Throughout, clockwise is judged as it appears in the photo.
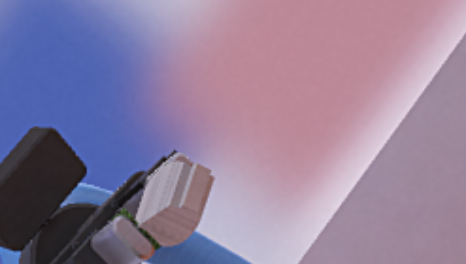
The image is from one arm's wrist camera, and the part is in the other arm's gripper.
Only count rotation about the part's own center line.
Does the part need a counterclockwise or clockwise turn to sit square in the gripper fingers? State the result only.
Clockwise

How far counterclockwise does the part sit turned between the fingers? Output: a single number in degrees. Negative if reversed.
23
